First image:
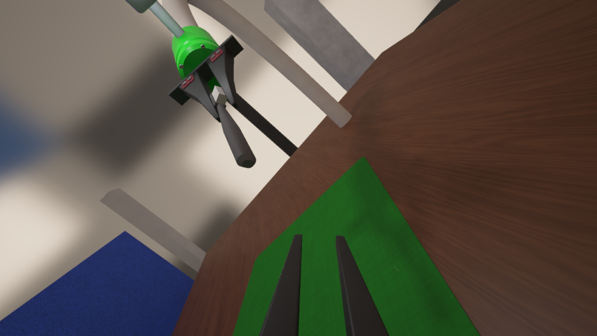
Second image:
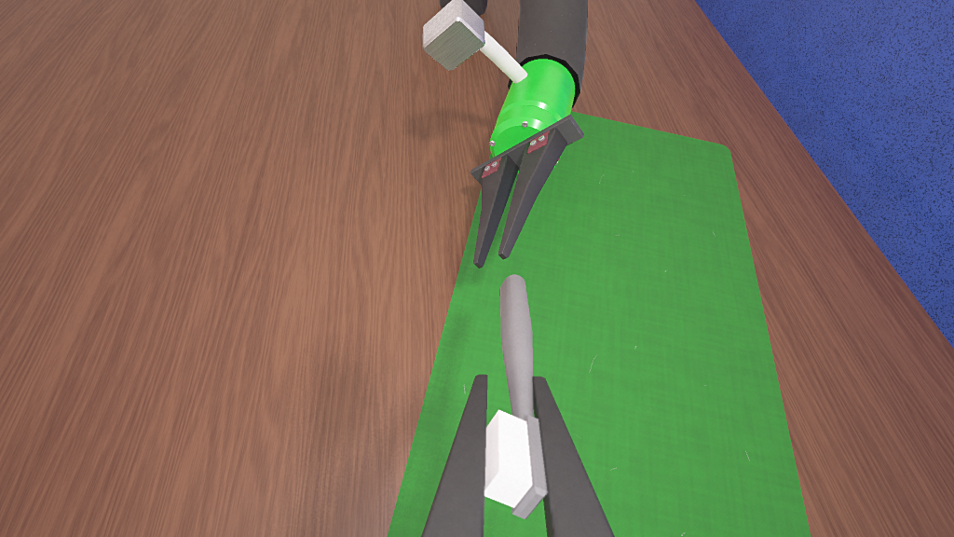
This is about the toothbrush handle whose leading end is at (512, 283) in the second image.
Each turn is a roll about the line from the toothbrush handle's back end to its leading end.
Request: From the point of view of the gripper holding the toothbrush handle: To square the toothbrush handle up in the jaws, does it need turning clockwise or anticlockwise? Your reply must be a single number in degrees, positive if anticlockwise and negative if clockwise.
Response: 26
